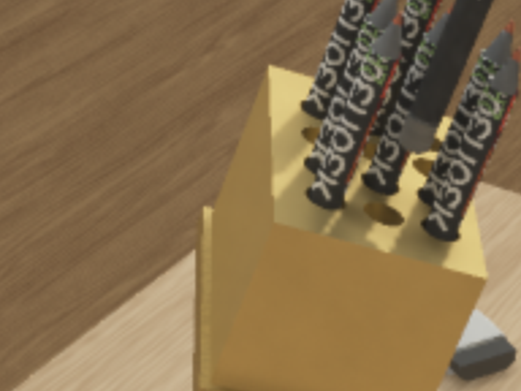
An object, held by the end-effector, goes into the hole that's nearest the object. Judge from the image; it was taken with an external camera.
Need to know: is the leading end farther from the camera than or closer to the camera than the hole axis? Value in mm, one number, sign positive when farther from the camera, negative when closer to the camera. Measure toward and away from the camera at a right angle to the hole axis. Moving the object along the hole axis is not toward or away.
0.4

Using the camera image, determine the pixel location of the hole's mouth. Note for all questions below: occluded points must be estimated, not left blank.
(383, 214)

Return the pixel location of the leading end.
(412, 147)

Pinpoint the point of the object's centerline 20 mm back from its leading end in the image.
(441, 77)

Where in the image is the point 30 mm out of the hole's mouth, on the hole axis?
(427, 111)

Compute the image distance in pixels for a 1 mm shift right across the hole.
4.1

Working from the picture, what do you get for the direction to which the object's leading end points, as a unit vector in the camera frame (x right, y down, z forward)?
[-0.40, 0.83, 0.38]

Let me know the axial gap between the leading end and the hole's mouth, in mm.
19.5

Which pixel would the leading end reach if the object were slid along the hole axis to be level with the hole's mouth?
(384, 213)

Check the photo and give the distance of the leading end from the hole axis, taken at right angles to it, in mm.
0.4
